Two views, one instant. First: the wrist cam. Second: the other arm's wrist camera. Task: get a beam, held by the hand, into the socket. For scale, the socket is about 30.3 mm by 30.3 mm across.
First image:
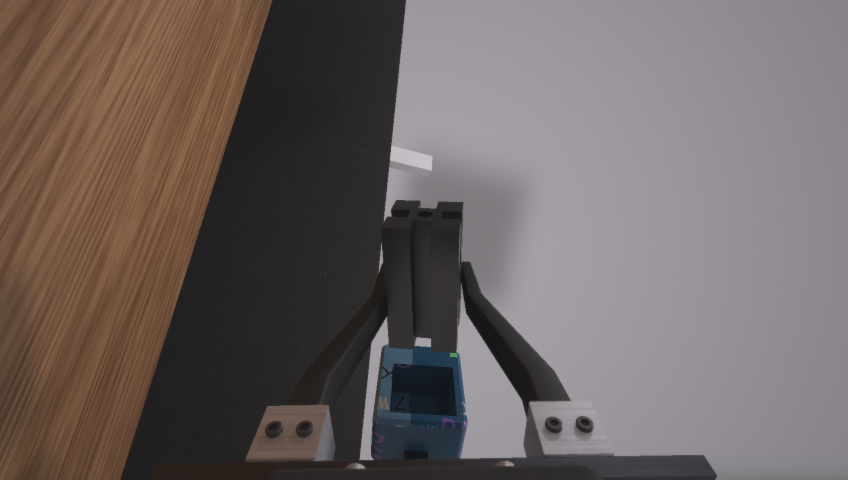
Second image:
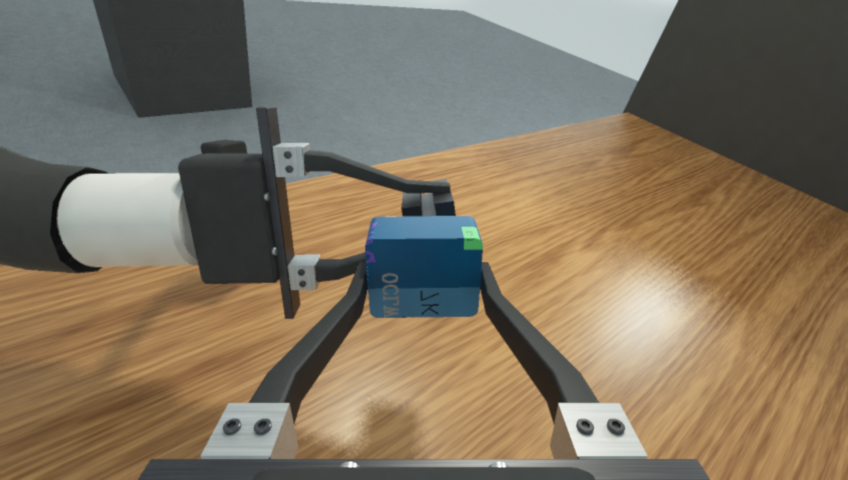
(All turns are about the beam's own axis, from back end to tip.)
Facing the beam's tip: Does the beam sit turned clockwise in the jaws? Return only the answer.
No
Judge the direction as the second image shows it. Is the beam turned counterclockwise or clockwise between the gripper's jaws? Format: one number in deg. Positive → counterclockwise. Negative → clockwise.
8
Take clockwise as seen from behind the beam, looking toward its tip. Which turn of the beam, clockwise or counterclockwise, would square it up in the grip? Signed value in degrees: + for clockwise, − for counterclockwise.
-8
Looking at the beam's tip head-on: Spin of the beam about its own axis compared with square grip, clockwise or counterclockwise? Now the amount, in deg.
8° counterclockwise
